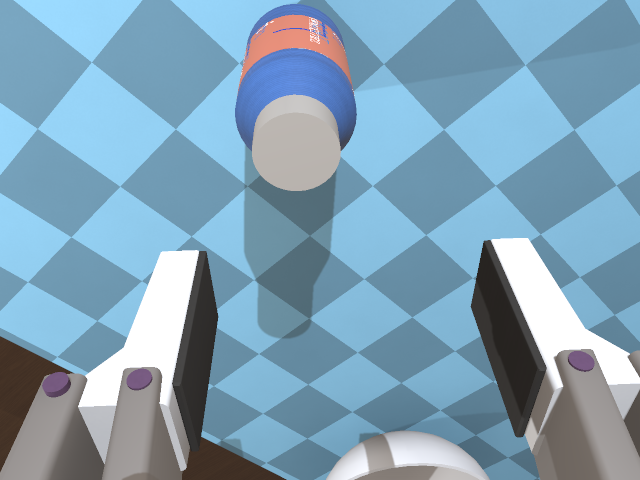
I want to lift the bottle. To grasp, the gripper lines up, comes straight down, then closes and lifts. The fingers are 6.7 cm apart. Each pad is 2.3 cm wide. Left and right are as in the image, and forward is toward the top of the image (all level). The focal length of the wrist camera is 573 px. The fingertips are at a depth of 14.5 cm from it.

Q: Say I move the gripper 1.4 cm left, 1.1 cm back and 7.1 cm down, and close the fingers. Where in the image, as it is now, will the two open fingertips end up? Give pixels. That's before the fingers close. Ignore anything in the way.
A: (200, 177) and (385, 170)

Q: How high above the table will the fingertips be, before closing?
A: 6.6 cm

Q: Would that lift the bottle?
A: No.
